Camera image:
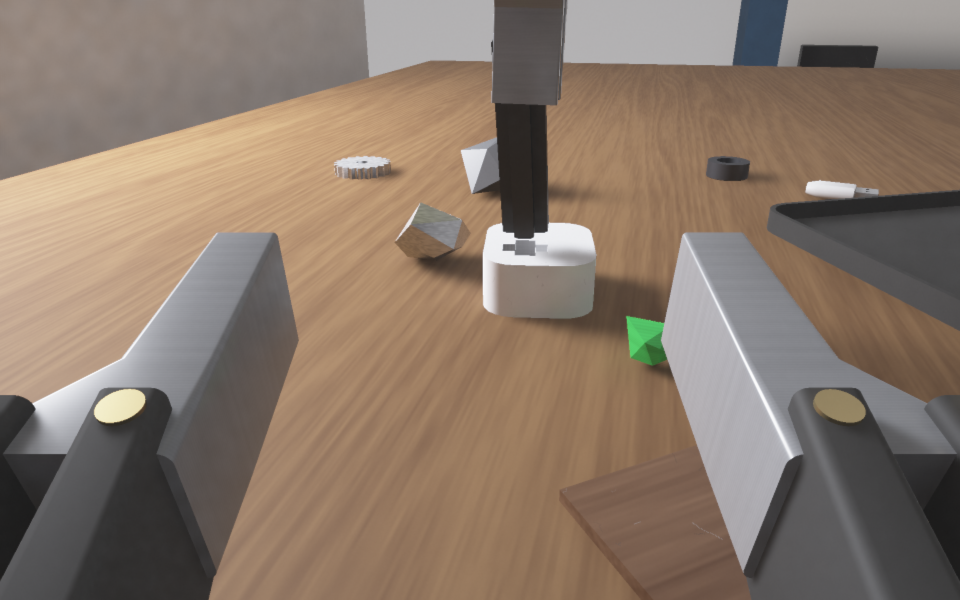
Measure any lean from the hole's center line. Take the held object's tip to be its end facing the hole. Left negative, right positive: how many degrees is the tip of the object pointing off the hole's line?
3°
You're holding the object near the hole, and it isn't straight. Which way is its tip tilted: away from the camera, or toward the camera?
away
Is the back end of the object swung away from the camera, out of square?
No
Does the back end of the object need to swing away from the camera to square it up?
Yes
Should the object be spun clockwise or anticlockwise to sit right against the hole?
anticlockwise
